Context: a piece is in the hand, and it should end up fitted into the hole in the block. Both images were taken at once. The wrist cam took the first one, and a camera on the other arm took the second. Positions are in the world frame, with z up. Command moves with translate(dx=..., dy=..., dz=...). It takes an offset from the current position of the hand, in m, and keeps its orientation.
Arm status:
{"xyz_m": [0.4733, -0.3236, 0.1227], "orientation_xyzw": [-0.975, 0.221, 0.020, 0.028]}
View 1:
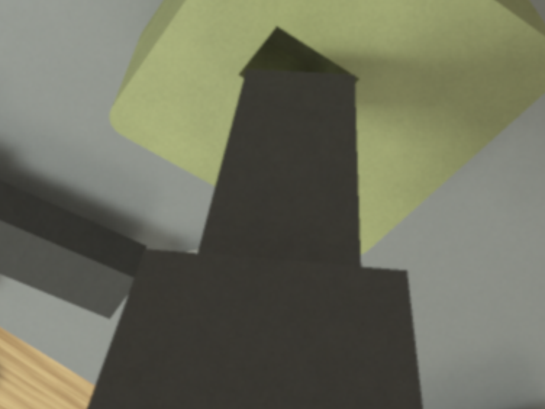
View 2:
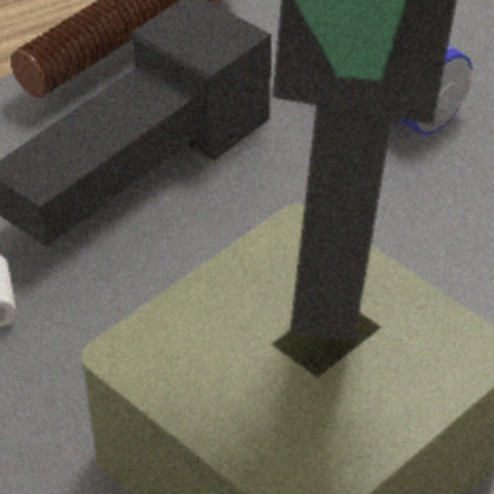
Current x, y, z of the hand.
[0.4733, -0.3236, 0.1227]
